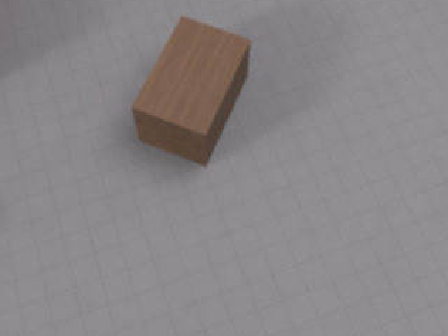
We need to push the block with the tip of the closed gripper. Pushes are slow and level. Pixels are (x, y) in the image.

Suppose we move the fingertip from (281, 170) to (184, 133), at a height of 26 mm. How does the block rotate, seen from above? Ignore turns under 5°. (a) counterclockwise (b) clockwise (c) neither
b

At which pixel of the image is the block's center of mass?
(193, 90)

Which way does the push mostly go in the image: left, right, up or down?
left
